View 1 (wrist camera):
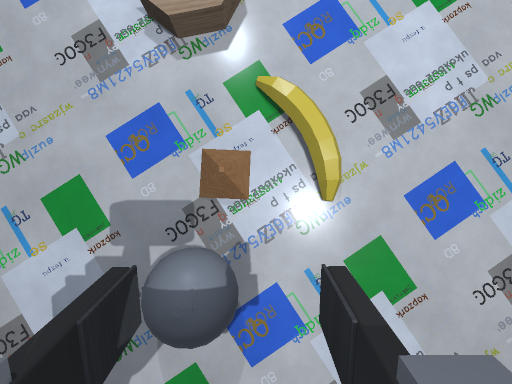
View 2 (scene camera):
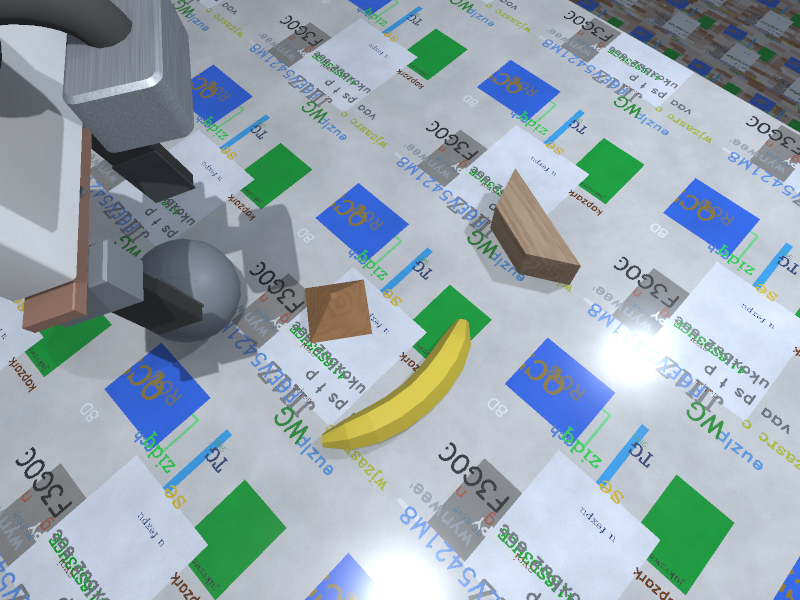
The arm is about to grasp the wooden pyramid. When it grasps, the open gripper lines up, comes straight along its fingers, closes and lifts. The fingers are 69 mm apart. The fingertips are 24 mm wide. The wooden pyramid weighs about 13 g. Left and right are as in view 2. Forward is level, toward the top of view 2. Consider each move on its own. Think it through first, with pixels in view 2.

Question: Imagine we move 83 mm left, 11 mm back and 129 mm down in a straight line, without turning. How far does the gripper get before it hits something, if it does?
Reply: Path of the gripper's tip: (178, 251) to (127, 357)
Height above the table: 147 mm to 19 mm
After 92 mm, a finger hits the ball at (147, 273).
Answer: About 92 mm

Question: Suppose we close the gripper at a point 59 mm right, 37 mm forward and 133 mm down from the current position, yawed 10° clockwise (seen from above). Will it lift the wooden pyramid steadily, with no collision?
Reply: Open fingertips: (332, 258) and (330, 341)
Their height above the table: 15 mm
Way in: clear.
The fingers overlap it by 12 mm from their tips.
They meet a corner or a slope.
That's too steep for friction to hold.
Answer: No

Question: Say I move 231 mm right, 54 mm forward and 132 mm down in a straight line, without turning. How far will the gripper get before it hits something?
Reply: Path of the gripper's tip: (178, 251) to (559, 275)
Height above the table: 147 mm to 15 mm
After 239 mm, a finger hits the trapezoidal block at (508, 226).
Answer: About 239 mm
